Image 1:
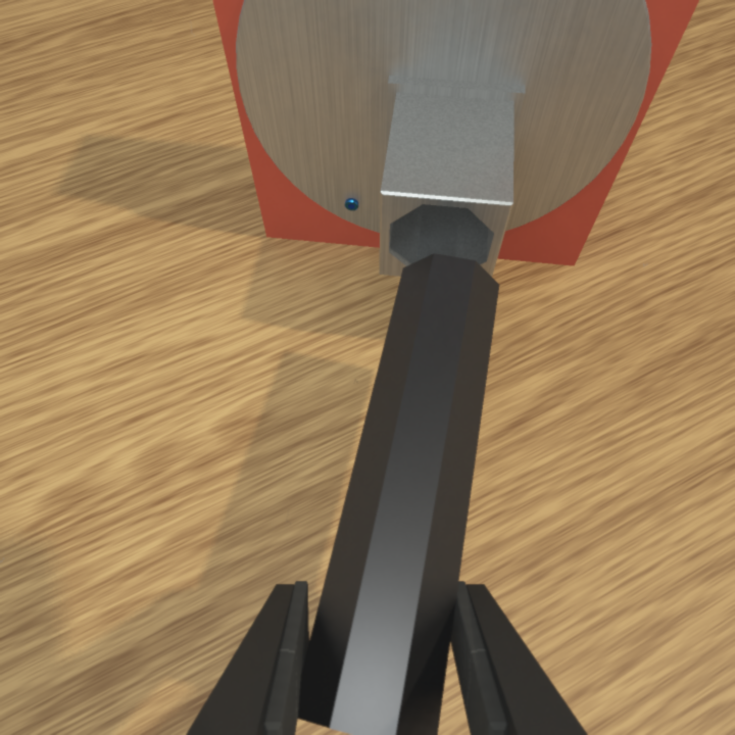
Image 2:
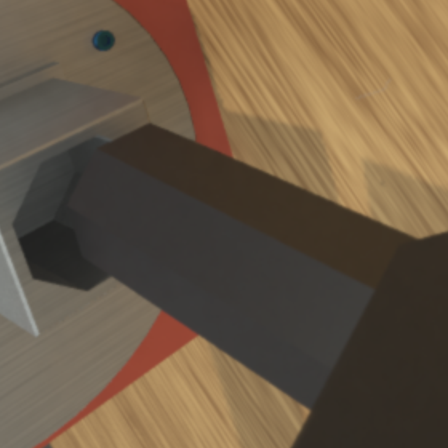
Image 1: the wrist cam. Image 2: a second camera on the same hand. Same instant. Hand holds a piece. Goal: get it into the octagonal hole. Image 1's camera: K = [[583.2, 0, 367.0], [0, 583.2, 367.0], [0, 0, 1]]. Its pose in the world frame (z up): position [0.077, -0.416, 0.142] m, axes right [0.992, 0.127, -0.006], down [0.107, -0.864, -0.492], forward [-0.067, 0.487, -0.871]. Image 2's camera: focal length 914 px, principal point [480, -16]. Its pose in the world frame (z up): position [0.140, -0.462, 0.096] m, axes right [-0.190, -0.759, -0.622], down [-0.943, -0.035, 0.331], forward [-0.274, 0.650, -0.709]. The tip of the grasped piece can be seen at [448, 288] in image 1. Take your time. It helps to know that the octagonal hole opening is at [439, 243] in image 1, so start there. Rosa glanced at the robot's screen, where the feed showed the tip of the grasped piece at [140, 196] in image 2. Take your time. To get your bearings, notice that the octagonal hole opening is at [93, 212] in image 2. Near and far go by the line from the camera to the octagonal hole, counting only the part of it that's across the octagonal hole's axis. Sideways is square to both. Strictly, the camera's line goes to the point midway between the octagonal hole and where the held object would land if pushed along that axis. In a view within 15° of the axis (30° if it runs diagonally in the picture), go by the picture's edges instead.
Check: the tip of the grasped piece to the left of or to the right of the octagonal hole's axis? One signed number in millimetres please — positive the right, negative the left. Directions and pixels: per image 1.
2.7
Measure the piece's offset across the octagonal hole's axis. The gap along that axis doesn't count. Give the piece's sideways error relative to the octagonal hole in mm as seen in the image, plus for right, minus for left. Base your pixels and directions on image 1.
+2.7 mm
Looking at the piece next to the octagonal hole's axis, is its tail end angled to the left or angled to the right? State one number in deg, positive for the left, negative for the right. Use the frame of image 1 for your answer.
5.3
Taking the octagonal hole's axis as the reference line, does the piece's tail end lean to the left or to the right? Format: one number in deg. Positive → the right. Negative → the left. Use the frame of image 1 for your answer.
-5.3
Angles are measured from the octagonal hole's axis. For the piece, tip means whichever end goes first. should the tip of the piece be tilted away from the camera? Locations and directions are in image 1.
no
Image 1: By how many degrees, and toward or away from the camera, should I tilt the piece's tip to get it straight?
1.9 degrees, toward the camera.
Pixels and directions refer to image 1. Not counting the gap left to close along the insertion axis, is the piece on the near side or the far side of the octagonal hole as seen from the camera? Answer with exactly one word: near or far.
far
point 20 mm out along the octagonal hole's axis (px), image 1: [432, 319]
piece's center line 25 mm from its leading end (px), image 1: [428, 389]
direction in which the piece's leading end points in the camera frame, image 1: [0.22, -0.84, 0.50]
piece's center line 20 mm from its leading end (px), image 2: [218, 238]
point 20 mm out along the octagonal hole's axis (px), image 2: [163, 241]
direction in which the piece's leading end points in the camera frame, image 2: [-0.76, -0.13, 0.64]
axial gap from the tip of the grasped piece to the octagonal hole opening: 9.3 mm
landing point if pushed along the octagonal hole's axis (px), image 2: [108, 184]
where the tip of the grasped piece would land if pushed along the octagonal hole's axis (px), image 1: [450, 255]
